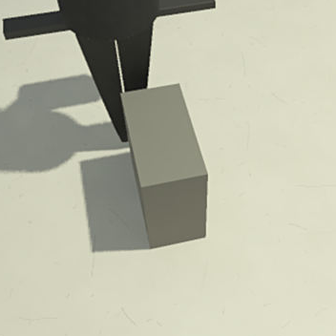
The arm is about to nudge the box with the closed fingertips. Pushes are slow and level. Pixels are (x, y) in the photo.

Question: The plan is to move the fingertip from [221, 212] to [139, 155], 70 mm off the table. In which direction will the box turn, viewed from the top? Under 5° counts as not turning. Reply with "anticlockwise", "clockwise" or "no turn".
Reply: clockwise
